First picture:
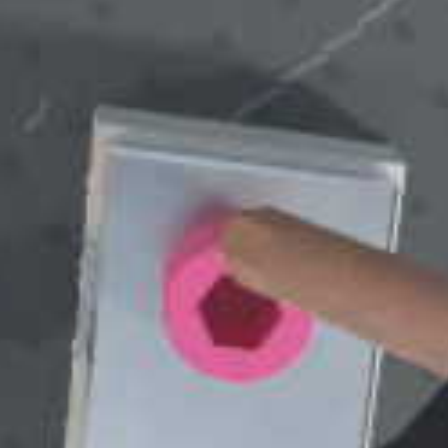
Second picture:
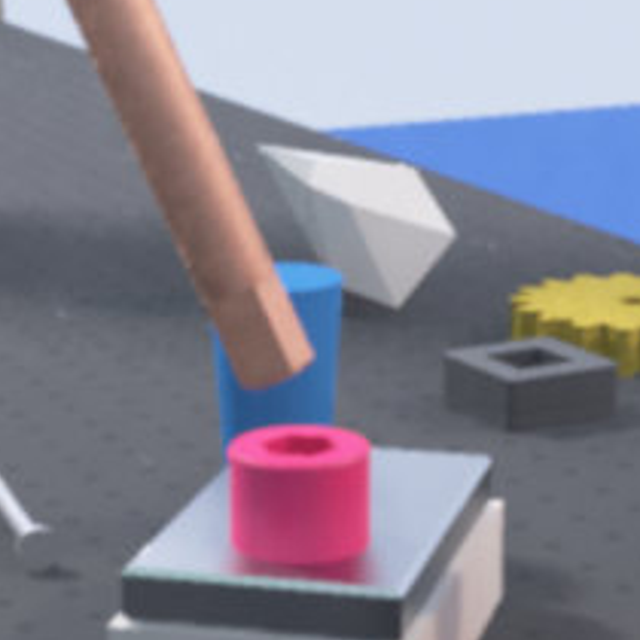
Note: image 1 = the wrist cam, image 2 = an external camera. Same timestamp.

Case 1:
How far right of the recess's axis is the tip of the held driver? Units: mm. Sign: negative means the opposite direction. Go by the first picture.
1.4
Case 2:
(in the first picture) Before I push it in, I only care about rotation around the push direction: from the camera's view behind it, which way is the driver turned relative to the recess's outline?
Counterclockwise
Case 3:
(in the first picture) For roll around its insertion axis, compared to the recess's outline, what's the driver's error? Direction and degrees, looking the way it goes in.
Counterclockwise 11.8°
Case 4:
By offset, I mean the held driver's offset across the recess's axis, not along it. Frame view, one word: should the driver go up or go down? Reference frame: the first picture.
down
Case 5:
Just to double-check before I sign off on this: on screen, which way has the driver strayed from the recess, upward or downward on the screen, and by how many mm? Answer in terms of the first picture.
Upward, 9.4 mm
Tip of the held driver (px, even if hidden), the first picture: (251, 243)
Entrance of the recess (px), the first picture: (239, 312)
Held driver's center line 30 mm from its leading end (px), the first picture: (414, 311)
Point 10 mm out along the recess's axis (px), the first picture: (245, 337)
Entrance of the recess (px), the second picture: (299, 445)
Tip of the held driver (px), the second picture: (279, 375)
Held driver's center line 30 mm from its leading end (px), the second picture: (157, 105)
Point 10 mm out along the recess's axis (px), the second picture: (299, 354)
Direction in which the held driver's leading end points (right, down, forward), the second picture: [0.41, 0.88, 0.22]
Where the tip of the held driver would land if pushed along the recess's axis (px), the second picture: (280, 470)
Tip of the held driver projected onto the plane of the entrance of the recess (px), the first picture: (245, 221)
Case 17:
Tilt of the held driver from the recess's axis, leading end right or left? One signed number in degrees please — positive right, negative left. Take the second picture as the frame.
23.4
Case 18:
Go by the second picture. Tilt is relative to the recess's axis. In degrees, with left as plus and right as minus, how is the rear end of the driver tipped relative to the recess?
+23.4°
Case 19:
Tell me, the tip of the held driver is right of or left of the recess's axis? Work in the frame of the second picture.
Left
